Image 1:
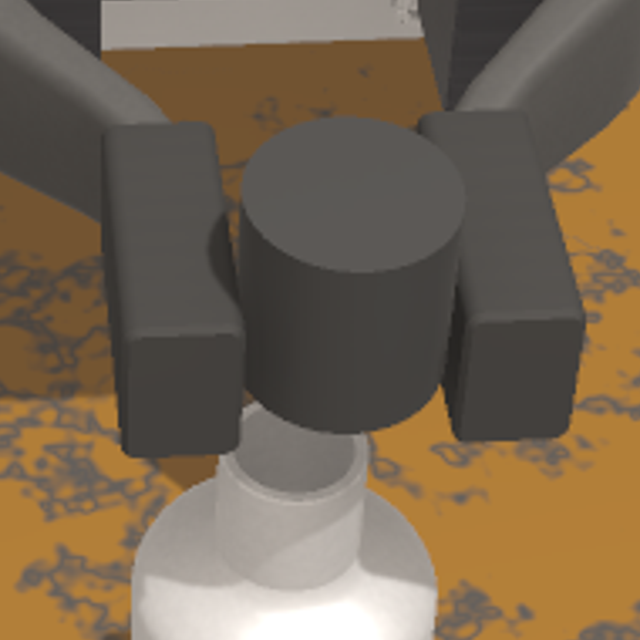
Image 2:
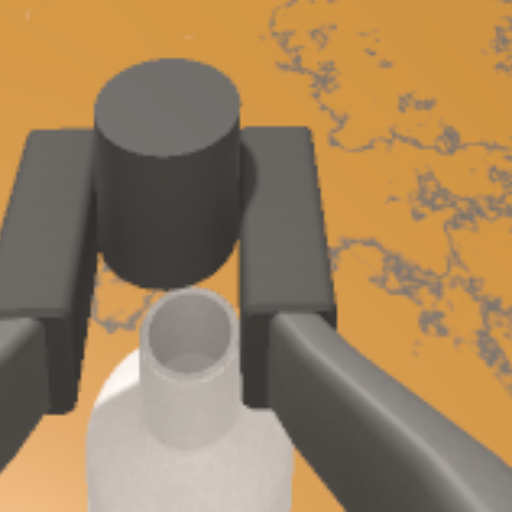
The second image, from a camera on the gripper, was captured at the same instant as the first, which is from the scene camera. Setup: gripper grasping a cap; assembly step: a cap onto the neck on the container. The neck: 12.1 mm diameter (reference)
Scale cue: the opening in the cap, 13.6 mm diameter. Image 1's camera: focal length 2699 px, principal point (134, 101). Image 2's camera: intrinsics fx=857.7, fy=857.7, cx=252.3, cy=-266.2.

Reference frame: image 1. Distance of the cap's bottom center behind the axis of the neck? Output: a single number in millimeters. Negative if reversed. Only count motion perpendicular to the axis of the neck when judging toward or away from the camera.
-2.0
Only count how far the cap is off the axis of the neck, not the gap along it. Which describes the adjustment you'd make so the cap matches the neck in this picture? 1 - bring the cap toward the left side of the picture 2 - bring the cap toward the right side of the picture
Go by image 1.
1
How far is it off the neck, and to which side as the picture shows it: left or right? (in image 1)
3.0 mm to the right
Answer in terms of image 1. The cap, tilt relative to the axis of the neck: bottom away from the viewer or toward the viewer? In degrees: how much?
Away, 2.4 degrees
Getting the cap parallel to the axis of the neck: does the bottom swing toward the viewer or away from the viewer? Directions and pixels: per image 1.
Toward
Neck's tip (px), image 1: (294, 447)
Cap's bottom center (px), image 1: (338, 356)
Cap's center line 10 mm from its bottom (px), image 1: (346, 265)
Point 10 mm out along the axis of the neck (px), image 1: (300, 359)
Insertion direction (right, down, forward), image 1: [-0.01, 0.77, 0.64]
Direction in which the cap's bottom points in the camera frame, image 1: [-0.01, 0.74, 0.67]
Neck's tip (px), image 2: (190, 331)
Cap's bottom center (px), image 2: (168, 231)
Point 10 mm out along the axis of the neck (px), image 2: (189, 266)
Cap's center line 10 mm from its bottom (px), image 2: (168, 160)
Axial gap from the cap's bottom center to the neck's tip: 12.6 mm
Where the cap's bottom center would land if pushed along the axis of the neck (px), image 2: (169, 312)
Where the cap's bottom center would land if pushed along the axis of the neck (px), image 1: (329, 468)
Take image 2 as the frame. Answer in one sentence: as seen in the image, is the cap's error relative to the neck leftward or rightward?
Its error is leftward.
